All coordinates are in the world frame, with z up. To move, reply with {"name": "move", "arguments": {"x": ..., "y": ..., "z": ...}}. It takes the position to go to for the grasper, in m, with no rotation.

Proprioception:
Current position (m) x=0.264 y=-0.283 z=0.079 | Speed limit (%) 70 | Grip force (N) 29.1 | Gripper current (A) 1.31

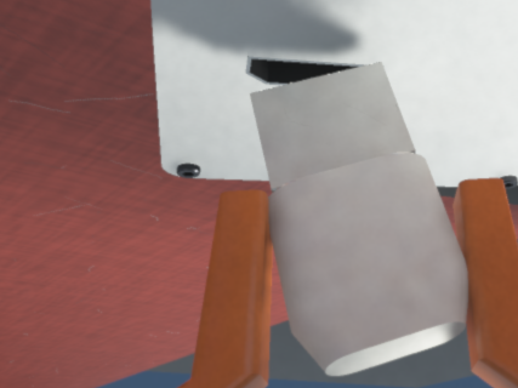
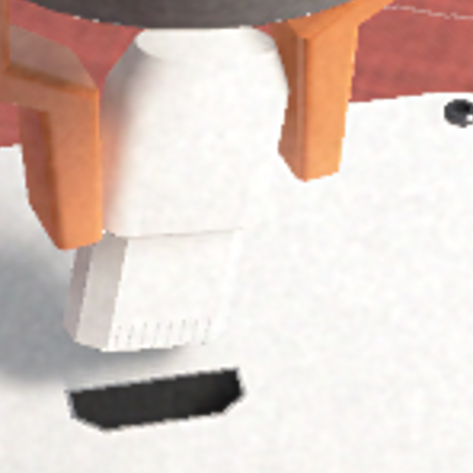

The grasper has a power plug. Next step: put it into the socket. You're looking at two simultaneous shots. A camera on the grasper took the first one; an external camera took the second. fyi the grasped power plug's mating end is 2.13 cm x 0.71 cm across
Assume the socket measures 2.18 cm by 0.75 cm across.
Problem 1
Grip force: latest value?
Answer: 29.1 N
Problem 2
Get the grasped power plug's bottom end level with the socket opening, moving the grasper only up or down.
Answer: {"name": "move", "arguments": {"x": 0.264, "y": -0.283, "z": 0.073}}
